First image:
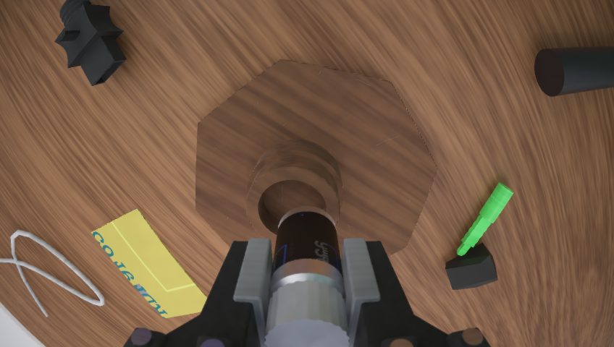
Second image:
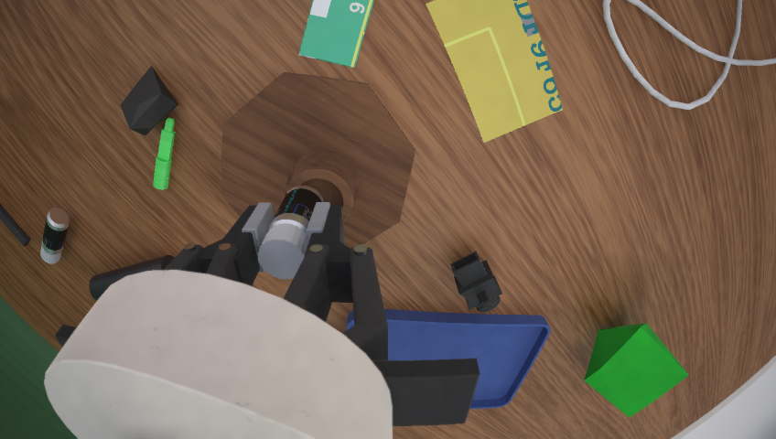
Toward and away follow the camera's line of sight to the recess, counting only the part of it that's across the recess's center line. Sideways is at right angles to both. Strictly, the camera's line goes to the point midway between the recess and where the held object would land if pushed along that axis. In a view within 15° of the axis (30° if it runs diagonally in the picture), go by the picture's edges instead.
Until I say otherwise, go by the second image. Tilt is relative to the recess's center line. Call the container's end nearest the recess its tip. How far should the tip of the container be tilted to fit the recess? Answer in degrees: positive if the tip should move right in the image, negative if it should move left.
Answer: -2°
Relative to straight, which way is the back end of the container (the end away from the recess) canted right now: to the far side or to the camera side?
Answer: Far side
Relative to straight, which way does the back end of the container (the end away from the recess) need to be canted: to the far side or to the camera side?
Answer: Camera side
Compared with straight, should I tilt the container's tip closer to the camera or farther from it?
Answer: Farther from the camera.
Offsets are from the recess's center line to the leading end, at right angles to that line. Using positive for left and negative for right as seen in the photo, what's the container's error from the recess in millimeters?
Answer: +6.5 mm
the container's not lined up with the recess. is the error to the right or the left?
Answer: to the left
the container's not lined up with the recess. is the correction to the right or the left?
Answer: to the right
